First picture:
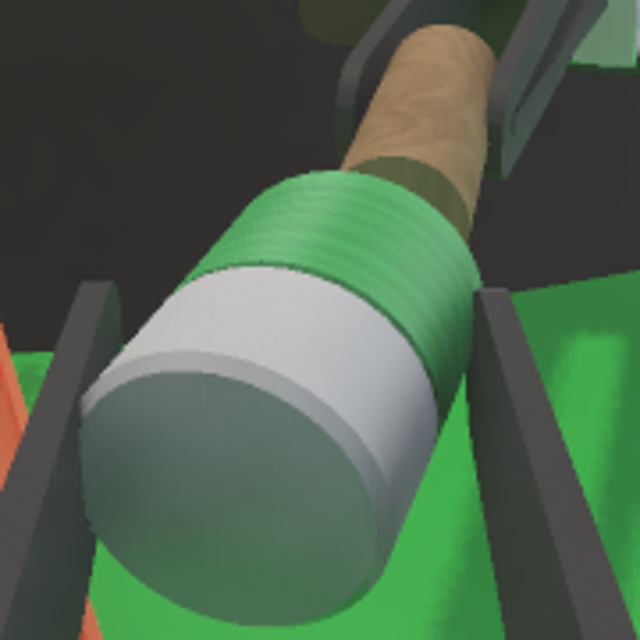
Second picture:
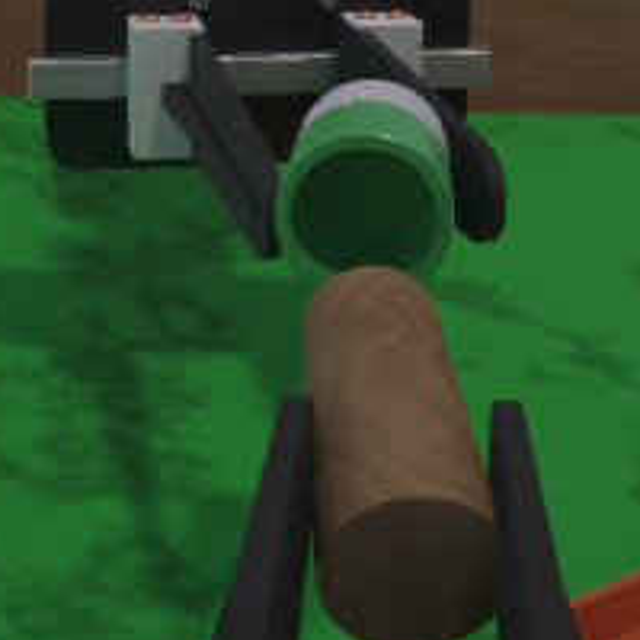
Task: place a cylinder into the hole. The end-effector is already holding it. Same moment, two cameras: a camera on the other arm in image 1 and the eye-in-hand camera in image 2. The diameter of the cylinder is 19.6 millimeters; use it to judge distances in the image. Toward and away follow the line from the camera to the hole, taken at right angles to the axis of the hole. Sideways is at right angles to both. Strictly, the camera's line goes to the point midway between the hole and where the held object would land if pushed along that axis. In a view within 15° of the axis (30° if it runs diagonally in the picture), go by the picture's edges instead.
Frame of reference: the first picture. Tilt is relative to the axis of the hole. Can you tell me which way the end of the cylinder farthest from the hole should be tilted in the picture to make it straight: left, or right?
Right

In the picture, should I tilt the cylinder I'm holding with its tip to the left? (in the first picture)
Yes

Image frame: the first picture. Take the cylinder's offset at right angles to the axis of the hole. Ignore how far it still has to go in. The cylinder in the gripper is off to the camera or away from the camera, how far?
Away from the camera, 6.3 mm.

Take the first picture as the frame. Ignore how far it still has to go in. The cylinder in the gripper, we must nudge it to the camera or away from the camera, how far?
To the camera, 6.3 mm.

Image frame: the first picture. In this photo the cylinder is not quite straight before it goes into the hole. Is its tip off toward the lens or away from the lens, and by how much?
Toward the lens, 3°

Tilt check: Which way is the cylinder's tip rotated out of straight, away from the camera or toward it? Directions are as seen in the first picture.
The tip is rotated 3° toward the camera.
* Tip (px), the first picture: (396, 223)
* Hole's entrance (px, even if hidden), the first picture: (351, 293)
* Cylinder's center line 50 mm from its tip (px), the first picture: (437, 98)
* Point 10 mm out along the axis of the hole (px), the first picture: (374, 254)
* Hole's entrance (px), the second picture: (363, 220)
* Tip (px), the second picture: (371, 329)
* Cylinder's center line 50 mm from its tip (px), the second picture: (404, 520)
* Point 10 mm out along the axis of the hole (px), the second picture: (361, 240)
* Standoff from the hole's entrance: 31.0 mm
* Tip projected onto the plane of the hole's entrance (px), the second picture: (377, 253)
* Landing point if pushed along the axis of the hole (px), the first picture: (329, 334)

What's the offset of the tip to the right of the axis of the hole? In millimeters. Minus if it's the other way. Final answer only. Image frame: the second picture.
2.8

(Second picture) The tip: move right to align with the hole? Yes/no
No
